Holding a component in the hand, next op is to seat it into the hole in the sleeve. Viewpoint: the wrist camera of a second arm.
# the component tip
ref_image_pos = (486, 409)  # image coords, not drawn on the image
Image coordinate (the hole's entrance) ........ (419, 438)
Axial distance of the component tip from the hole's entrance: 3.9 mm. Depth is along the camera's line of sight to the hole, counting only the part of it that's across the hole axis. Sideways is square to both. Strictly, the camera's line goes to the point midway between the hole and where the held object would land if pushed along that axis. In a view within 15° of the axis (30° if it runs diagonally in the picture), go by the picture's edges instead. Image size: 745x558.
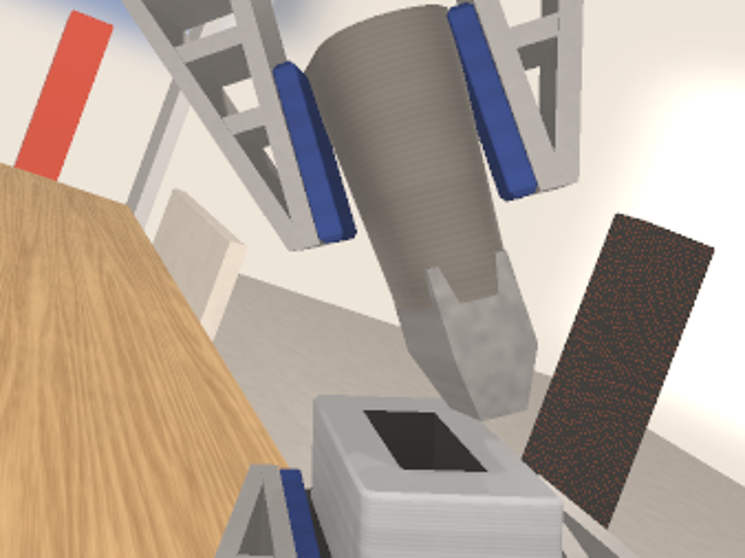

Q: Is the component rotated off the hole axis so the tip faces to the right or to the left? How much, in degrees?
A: 18° right
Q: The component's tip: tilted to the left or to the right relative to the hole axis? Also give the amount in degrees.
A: 18° right
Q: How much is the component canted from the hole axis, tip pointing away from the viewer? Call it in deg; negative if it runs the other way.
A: -7
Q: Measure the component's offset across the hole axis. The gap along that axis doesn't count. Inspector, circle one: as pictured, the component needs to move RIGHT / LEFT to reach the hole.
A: Left
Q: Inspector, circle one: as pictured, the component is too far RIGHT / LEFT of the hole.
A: Right
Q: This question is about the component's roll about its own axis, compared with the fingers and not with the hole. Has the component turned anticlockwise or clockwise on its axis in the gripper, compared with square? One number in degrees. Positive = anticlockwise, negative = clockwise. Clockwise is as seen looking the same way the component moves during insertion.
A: 21
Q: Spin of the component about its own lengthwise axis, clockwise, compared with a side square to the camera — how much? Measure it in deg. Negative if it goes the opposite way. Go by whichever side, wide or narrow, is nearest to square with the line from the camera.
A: -20
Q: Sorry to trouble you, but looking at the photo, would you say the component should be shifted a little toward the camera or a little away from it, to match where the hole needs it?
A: away
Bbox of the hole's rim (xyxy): [362, 409, 488, 472]
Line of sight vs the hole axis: 68°
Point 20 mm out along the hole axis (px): (424, 203)
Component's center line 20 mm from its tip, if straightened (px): (491, 161)
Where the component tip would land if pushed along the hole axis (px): (485, 457)
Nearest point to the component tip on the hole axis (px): (420, 392)
